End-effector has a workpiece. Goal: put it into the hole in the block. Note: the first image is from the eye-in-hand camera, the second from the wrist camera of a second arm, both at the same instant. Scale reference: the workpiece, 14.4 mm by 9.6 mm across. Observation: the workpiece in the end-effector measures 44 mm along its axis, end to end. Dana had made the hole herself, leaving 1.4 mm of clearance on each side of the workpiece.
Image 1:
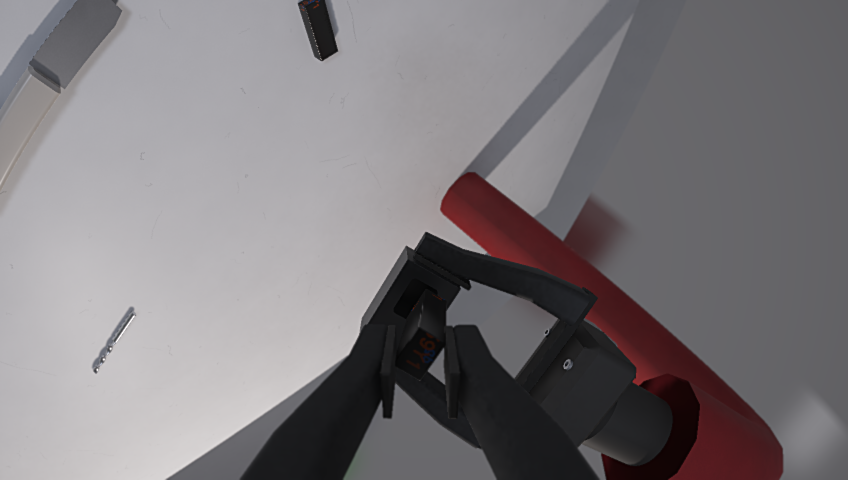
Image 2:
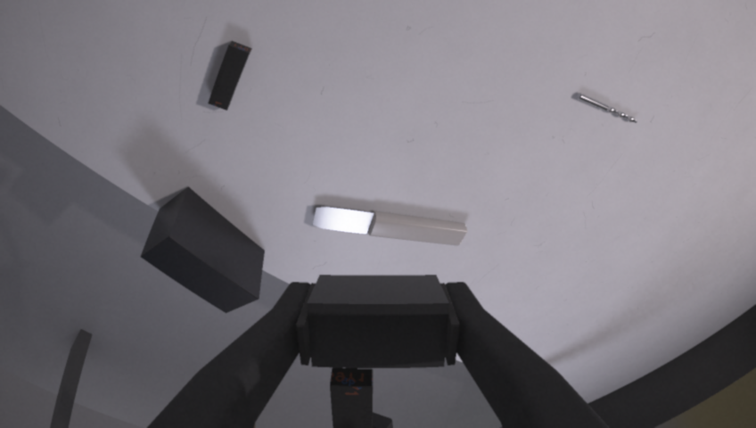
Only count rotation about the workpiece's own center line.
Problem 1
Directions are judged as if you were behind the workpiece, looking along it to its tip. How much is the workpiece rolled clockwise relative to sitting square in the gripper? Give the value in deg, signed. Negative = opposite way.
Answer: 32

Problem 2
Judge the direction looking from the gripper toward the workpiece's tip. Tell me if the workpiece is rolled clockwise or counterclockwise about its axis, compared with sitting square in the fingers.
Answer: clockwise

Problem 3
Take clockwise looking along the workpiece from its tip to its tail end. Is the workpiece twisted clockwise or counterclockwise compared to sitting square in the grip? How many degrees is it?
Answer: counterclockwise, 32°
